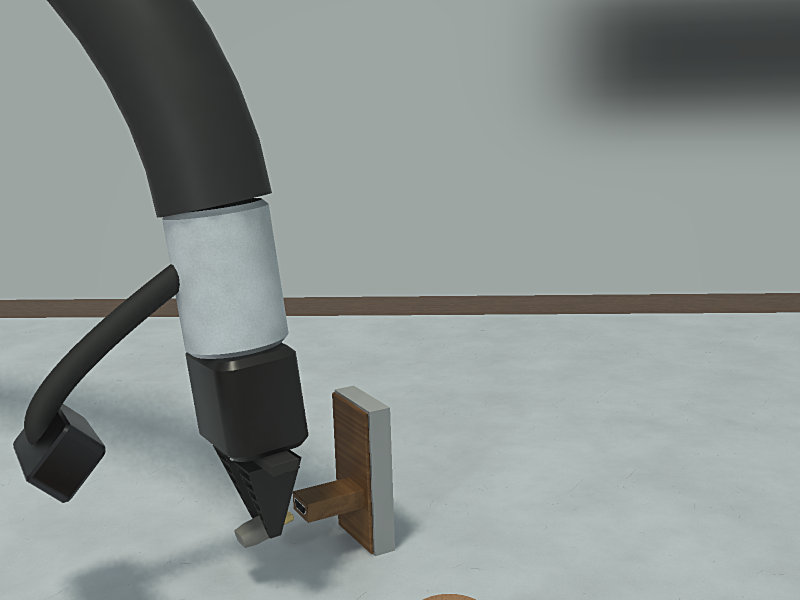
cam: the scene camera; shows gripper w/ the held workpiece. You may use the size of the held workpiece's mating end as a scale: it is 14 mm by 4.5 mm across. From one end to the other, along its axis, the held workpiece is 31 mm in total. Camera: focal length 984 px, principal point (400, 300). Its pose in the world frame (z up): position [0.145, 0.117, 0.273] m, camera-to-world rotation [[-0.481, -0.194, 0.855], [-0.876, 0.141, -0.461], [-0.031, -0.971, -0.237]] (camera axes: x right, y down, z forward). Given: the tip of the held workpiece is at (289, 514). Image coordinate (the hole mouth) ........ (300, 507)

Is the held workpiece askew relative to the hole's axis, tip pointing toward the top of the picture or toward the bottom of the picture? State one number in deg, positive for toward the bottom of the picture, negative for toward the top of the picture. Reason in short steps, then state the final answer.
Tip at (289, 514)
30 mm back along its center line: (241, 538)
If it were straight, that would be at (238, 527)
The difference has a component of 11.5 px toward the bottom of the picture
At about 1.86 px/mm, that's 11.5 / 1.86 = 6.2 mm
Its back end leans asin(6.2 / 30) = 12° that way, so its tip points toward the top of the picture
So: -12

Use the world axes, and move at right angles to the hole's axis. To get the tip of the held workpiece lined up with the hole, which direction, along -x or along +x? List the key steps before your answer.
Move toward the bottom of the picture ≈ -2.3 mm, along [-0.46, 0.00, -0.89]
Move to the far side ≈ 7.5 mm, along [0.89, 0.00, -0.46]
x: -2.3 × -0.46 + 7.5 × 0.89 = 7.7 mm
So: +x

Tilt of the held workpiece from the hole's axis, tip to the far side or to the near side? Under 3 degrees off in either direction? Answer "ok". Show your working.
Tip at (289, 514)
30 mm back along its center line: (241, 538)
If it were straight, that would be at (238, 527)
The difference has a component of 1.4 px to the far side
At about 0.51 px/mm, that's 1.4 / 0.51 = 2.7 mm
Its back end leans asin(2.7 / 30) = 5° that way, so its tip points to the near side
So: Near side

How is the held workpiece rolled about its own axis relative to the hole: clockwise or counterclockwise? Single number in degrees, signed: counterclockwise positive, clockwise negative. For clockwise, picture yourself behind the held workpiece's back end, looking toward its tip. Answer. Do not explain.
5

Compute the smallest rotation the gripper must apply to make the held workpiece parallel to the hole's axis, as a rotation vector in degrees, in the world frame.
[13, 0, -1]

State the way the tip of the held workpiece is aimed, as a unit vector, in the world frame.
[0.01, -0.97, 0.23]

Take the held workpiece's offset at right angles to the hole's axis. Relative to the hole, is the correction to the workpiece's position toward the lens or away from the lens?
Away from the lens

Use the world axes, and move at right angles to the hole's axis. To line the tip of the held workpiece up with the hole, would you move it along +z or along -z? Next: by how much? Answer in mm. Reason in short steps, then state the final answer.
Move toward the bottom of the picture ≈ -2.3 mm, along [-0.46, 0.00, -0.89]
Move to the far side ≈ 7.5 mm, along [0.89, 0.00, -0.46]
z: -2.3 × -0.89 + 7.5 × -0.46 = -1.4 mm
So: 1.4 mm -z
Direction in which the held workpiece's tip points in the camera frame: [0.84, -0.36, 0.40]
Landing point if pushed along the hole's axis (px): (305, 509)
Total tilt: 13 degrees
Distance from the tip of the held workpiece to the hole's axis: 7.8 mm
